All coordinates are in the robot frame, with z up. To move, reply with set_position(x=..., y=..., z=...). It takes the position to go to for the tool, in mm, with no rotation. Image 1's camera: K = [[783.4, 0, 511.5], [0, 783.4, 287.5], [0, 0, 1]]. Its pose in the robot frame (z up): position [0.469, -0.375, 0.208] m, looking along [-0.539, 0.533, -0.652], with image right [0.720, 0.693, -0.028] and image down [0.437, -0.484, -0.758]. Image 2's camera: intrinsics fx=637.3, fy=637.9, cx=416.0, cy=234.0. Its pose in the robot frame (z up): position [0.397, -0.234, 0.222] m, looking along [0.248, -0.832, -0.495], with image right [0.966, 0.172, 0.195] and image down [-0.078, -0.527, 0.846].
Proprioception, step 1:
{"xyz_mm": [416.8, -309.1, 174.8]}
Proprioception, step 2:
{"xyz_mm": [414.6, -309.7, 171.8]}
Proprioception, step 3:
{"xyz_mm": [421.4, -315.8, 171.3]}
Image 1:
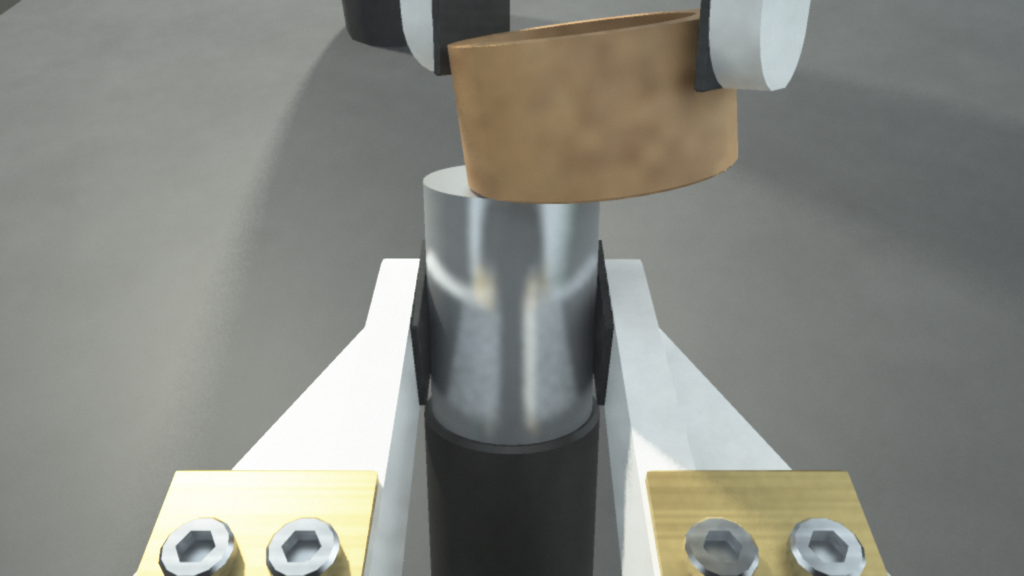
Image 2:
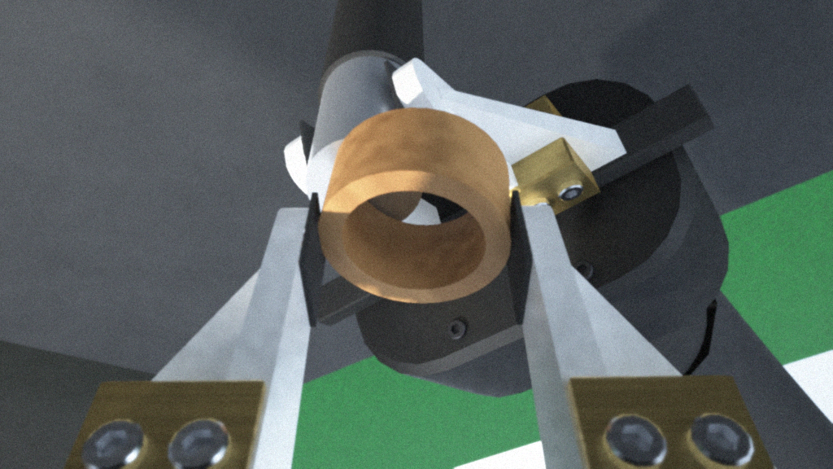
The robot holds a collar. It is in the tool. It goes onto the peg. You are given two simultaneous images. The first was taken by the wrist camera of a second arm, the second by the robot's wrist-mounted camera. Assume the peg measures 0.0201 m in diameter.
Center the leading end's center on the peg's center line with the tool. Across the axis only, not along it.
set_position(x=412.3, y=-320.2, z=170.4)

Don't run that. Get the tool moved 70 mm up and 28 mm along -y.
set_position(x=421.4, y=-343.8, z=241.3)
